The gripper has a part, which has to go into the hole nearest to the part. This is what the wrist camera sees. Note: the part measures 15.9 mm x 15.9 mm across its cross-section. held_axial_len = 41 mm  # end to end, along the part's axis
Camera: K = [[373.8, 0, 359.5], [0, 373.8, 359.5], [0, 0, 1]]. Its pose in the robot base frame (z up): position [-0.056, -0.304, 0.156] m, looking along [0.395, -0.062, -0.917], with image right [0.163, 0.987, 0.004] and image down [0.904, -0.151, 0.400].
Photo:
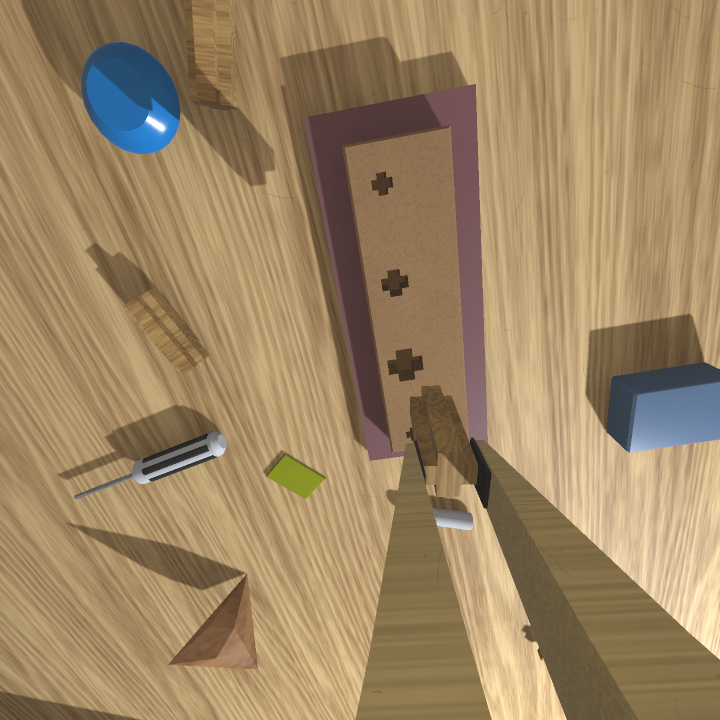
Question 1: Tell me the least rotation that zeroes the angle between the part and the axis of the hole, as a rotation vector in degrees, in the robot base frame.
[-2, 1, 0]
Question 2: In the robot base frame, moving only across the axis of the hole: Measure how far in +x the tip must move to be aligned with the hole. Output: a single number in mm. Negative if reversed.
-1
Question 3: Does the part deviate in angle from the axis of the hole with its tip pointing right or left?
right
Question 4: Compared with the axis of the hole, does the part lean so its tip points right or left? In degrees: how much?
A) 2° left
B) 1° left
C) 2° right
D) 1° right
C
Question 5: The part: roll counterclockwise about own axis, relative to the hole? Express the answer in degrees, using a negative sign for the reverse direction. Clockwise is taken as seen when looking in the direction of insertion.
-7
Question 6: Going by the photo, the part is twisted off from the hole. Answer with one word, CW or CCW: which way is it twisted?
CW
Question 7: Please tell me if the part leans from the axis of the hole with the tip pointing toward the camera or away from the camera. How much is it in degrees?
1° away
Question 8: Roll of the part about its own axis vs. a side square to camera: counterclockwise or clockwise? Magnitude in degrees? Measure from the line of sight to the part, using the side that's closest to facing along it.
14° clockwise
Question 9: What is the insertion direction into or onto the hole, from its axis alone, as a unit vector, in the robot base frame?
[0.00, 0.00, -1.00]
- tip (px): (430, 404)
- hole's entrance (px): (405, 365)
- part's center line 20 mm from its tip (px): (438, 433)
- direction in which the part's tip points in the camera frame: [0.04, -0.39, 0.92]
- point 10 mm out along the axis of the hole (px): (407, 374)
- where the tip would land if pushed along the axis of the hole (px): (416, 364)
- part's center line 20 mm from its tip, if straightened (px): (440, 434)
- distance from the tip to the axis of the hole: 5 mm
